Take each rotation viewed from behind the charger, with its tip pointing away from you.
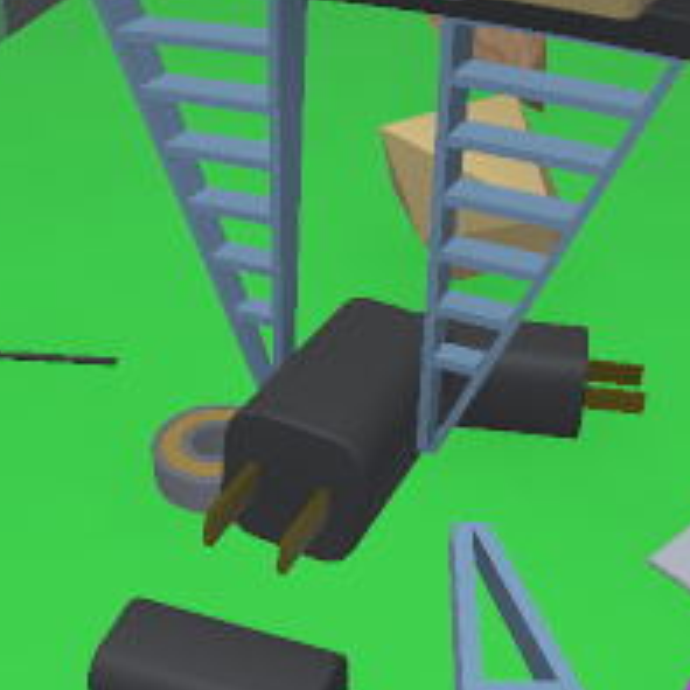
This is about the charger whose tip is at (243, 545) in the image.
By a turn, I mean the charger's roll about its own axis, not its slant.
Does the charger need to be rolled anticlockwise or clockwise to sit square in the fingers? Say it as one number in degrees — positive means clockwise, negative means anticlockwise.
+5
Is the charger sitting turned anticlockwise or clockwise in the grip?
anticlockwise
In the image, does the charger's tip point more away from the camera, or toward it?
toward
